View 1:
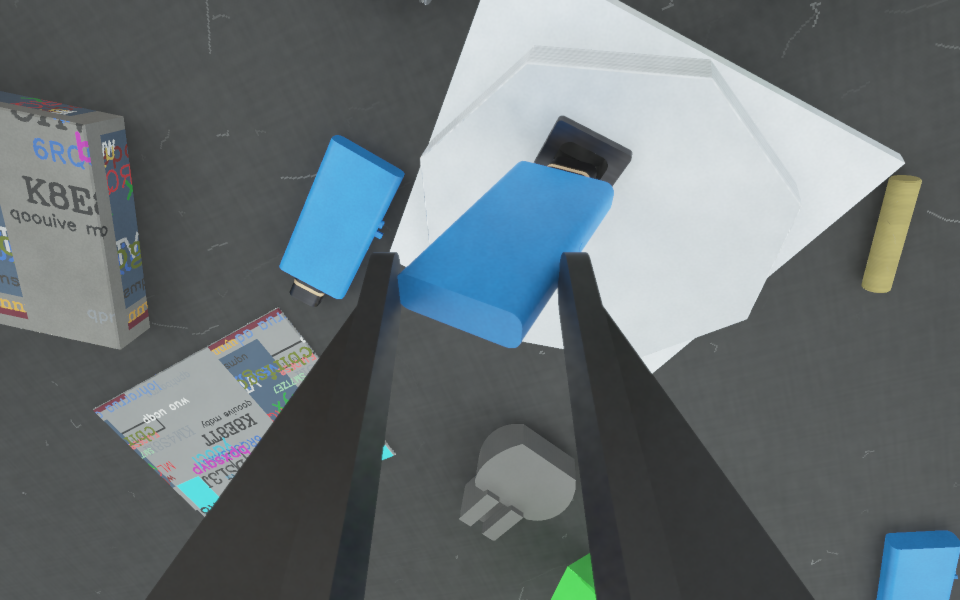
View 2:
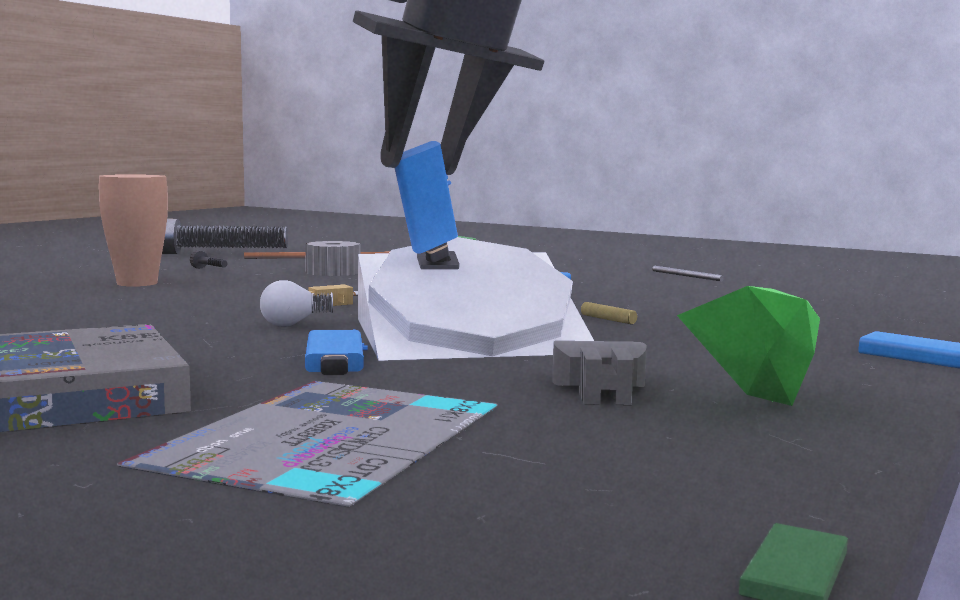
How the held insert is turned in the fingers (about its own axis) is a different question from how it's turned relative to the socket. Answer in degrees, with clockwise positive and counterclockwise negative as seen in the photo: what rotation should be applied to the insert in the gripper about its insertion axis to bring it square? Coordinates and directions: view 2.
-2°
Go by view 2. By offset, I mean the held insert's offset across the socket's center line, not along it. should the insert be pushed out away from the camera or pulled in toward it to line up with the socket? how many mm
pushed out away from the camera, 2.2 mm
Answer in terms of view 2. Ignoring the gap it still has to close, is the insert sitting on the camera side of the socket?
Yes
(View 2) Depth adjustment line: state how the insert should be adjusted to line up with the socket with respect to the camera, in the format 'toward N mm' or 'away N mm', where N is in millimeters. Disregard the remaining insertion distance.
away 2.2 mm
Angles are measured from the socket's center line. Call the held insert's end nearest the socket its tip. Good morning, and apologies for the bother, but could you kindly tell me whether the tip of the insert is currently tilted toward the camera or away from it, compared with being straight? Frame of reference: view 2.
Away
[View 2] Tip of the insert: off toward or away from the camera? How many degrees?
Away, 2°
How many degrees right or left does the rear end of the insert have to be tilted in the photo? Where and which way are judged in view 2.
14° right.
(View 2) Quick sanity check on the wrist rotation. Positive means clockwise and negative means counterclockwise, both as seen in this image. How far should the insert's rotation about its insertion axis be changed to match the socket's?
22°
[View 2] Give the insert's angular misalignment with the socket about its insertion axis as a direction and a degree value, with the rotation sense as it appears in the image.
anticlockwise 22 deg
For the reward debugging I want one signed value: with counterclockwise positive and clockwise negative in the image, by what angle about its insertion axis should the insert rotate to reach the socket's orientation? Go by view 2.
-22°
